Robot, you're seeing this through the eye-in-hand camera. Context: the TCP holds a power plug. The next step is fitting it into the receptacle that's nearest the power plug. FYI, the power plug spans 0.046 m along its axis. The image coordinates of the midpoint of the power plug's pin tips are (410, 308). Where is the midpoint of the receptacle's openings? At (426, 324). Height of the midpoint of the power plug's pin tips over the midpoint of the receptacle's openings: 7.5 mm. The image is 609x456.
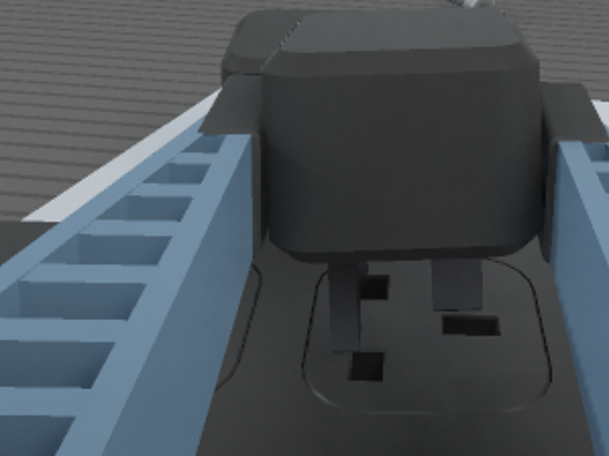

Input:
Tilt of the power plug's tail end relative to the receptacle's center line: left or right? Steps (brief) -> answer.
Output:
Lower end at (410, 308)
30 mm back along its center line: (404, 125)
If it were straight, that would be at (415, 134)
The difference has a component of 11.7 px left
At about 6.43 px/mm, that's 11.7 / 6.43 = 1.8 mm
Its tail end leans asin(1.8 / 30) = 3° that way, so its lower end points right
=> left
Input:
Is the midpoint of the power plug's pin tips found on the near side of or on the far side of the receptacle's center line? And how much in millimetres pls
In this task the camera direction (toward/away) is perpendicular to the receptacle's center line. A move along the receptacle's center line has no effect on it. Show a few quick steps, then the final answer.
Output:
Lower end at (410, 308), receptacle at (426, 324)
Gap along the axis ≈ 7.5 mm
Pushed straight in, it lands at (409, 349)
Its miss has a component of 25.6 px to the near side
Scale that way ≈ 3.64 px/mm
Offset = 25.6 / 3.64 = 7.0 mm
=> near side, 7.0 mm
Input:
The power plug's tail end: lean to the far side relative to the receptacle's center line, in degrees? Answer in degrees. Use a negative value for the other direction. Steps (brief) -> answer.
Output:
If it were straight, the power plug would be seen about 57° from end-on
It's seen about 65° from end-on
Its tail end leans 65 - 57 = 8° to the far side, so its lower end points to the near side
=> 8
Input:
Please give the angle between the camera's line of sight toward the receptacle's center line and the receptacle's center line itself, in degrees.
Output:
56°
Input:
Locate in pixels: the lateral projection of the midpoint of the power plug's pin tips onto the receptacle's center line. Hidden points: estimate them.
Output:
(427, 284)
